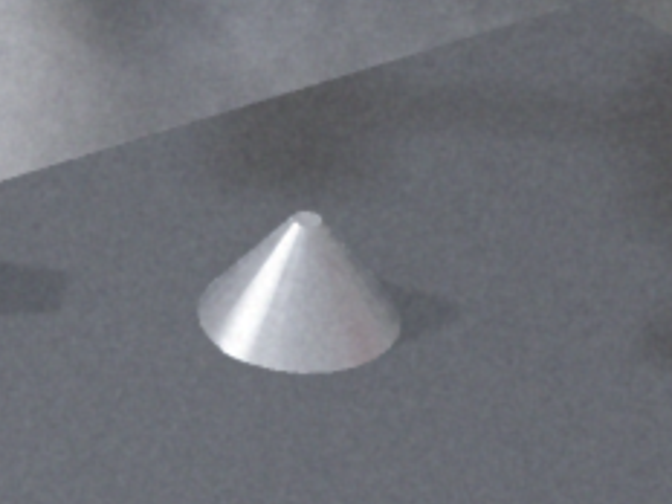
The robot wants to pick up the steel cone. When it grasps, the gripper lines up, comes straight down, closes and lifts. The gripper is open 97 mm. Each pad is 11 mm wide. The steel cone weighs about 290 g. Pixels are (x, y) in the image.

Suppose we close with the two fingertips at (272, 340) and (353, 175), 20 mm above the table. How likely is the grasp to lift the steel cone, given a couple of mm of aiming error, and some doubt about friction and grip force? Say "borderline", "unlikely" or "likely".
unlikely
